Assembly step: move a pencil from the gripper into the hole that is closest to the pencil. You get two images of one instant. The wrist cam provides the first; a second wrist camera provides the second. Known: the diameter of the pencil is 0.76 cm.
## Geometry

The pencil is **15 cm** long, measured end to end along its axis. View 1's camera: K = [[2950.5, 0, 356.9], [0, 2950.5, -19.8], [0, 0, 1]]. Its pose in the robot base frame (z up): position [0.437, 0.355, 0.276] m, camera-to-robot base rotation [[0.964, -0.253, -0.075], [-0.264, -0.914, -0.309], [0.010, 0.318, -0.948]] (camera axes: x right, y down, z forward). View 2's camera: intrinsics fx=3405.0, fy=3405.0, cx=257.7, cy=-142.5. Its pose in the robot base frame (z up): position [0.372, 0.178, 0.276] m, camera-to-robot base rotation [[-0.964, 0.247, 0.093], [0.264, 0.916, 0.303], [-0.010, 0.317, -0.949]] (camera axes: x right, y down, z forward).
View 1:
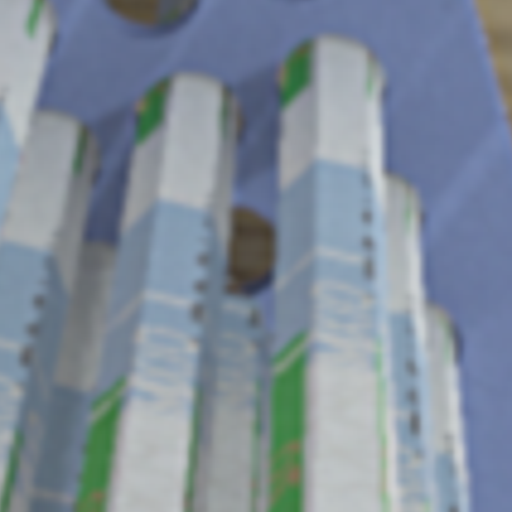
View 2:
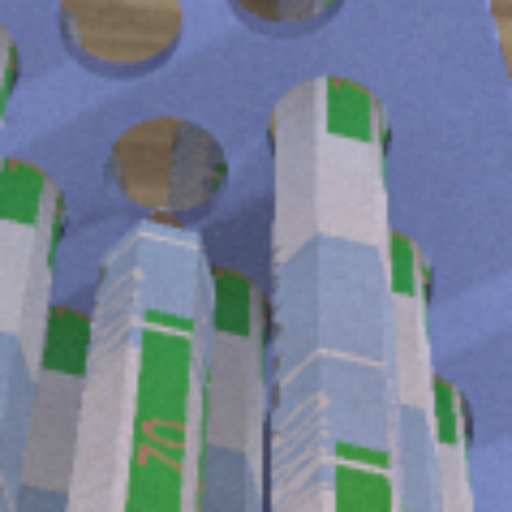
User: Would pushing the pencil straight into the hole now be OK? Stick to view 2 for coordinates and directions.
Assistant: Yes. It's lined up and straight, so slide it straight in.
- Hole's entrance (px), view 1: [230, 253]
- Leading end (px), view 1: [227, 282]
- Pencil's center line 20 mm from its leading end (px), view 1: [219, 399]
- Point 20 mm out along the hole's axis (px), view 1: [221, 365]
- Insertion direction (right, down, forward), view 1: [-0.01, -0.32, 0.95]
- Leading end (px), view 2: [163, 210]
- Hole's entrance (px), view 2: [167, 173]
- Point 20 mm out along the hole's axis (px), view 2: [155, 302]
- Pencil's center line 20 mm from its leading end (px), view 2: [150, 346]
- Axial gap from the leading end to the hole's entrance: 5.8 mm
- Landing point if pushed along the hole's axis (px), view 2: [166, 175]
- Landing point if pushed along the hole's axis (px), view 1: [230, 251]
